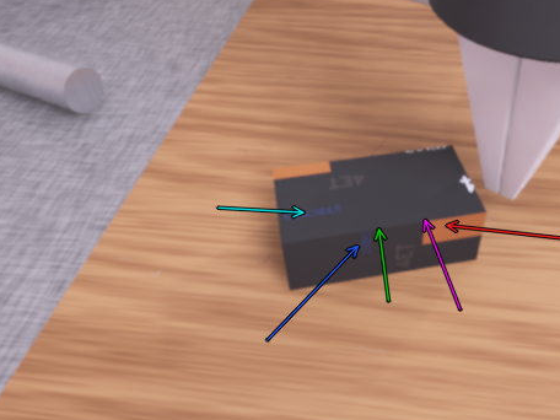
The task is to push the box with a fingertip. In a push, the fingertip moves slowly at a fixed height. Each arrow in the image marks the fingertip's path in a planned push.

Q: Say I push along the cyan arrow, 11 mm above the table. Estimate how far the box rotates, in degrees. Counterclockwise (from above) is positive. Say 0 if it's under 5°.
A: 0
